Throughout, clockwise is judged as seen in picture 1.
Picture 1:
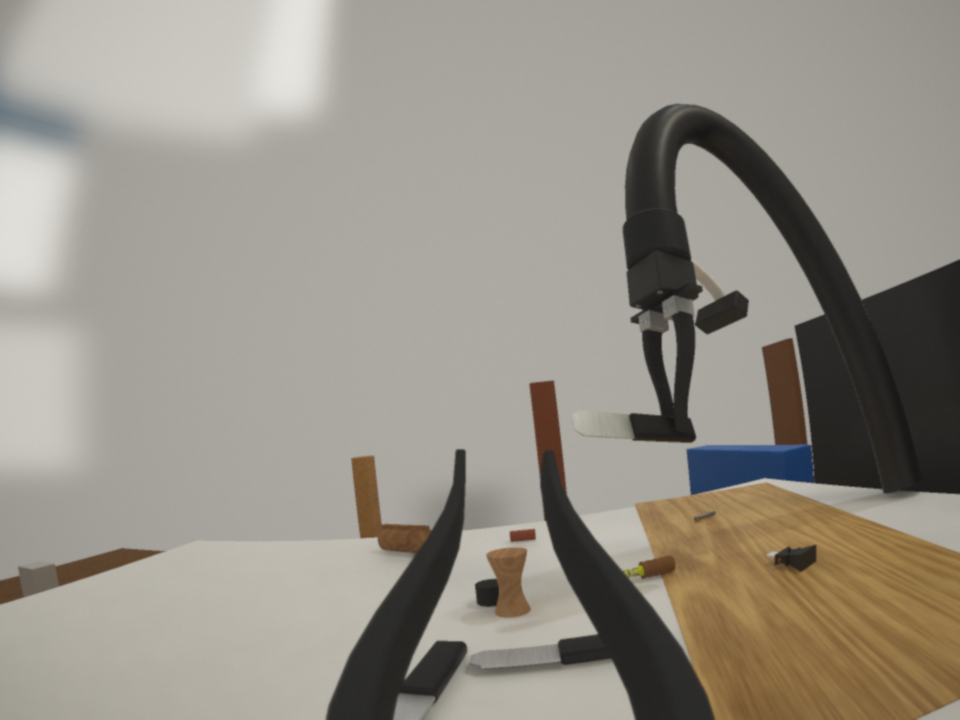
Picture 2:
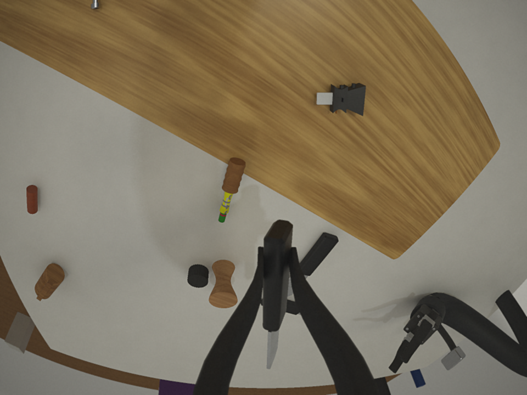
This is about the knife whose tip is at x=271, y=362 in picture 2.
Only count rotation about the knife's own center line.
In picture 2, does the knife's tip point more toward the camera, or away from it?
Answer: Away
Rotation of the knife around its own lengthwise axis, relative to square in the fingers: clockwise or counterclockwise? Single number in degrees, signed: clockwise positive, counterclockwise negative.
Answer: -18
